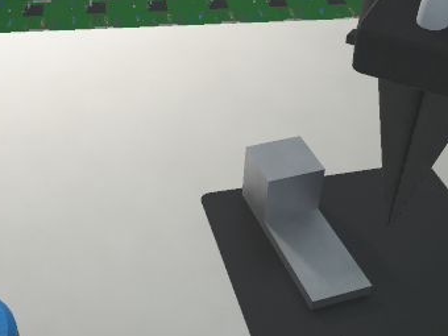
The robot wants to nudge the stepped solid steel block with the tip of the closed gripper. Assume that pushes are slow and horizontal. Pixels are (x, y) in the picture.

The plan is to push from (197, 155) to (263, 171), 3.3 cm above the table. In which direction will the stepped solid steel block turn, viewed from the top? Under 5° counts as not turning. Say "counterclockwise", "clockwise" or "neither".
clockwise

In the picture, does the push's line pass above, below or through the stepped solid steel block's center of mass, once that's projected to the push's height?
Above it

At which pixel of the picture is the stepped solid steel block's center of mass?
(289, 200)
